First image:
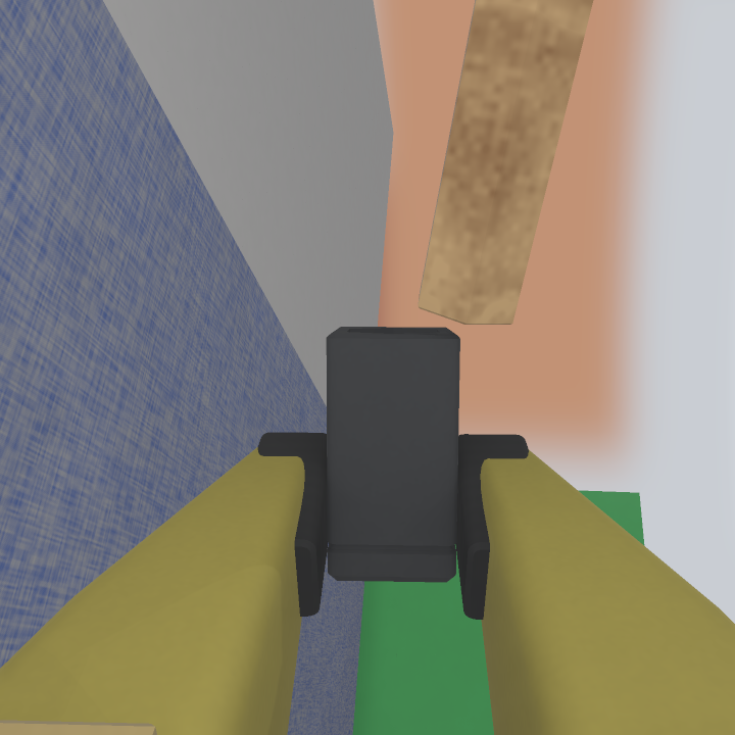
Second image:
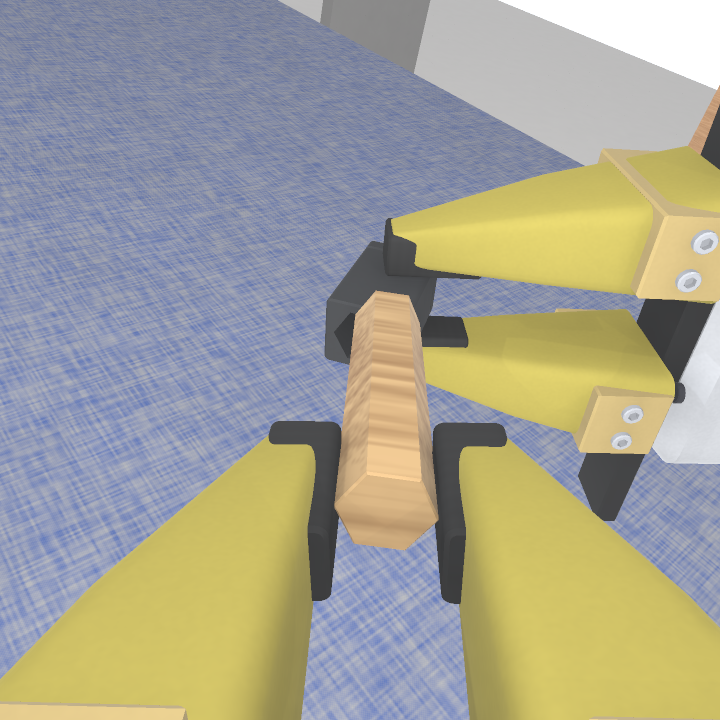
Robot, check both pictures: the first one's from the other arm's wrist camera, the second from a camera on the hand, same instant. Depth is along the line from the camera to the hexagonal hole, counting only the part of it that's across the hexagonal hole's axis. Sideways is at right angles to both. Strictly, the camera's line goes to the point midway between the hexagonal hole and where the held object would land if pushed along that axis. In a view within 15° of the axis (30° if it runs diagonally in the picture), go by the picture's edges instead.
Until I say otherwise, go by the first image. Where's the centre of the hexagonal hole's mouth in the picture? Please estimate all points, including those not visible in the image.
(393, 330)
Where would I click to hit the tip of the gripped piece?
(463, 309)
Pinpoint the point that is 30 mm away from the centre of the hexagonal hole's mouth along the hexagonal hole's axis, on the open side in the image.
(394, 72)
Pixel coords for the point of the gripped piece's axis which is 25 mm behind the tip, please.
(516, 70)
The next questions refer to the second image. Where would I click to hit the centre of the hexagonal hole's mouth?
(363, 339)
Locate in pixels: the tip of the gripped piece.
(387, 318)
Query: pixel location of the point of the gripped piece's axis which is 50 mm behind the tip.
(386, 491)
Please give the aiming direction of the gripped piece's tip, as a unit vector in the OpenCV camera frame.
[0.03, -0.46, 0.89]
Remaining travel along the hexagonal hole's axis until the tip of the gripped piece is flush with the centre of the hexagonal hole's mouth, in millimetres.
3 mm
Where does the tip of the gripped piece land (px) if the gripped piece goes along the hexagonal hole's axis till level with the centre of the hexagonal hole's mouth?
(391, 311)
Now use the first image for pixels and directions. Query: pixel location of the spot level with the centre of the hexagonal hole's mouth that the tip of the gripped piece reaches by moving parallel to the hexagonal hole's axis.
(463, 333)
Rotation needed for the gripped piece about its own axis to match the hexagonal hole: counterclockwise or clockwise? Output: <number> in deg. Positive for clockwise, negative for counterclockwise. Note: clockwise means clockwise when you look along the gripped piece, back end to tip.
-2.6
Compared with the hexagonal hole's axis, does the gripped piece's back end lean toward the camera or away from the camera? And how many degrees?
toward, 15.2°
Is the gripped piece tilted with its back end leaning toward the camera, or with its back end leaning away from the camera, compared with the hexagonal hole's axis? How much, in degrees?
toward, 15.2°
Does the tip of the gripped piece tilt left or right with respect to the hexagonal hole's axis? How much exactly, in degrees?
left, 10.0°
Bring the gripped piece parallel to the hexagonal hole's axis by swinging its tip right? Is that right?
yes
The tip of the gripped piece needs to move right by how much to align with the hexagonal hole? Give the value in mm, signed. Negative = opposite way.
-8
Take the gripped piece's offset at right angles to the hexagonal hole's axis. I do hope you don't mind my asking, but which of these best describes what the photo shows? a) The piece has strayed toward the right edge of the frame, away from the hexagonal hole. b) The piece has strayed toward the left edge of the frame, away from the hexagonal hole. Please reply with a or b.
a
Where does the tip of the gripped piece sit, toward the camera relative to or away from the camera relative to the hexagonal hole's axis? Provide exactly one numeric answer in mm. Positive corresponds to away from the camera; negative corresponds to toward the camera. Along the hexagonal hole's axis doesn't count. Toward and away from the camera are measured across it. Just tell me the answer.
-5
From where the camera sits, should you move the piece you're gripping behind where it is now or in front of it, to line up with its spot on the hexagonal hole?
Behind
